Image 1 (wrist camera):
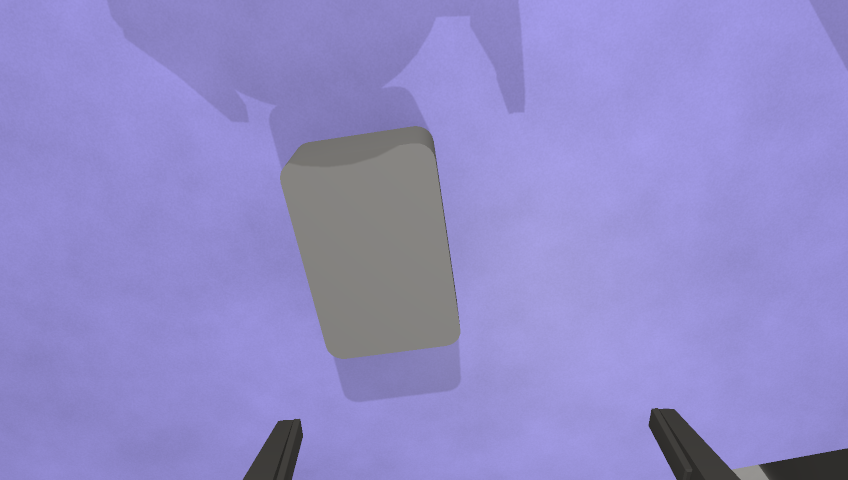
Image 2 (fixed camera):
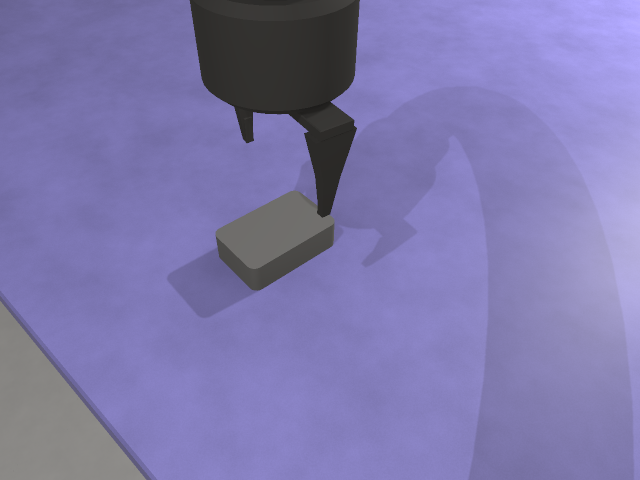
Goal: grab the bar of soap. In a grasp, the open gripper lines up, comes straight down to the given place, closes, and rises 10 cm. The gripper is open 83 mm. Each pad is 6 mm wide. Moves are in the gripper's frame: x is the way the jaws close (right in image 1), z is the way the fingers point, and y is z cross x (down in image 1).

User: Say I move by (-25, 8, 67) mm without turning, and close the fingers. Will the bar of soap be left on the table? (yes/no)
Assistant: yes

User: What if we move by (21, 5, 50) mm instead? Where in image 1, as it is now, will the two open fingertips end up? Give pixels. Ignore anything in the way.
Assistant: (399, 322) and (653, 314)

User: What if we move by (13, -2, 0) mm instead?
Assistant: (355, 417) and (706, 407)

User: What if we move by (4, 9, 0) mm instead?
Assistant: (323, 453) and (660, 443)

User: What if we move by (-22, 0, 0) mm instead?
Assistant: (210, 429) and (556, 419)

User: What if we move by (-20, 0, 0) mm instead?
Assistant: (218, 429) and (565, 418)

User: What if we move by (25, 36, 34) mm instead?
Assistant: (413, 429) and (669, 422)
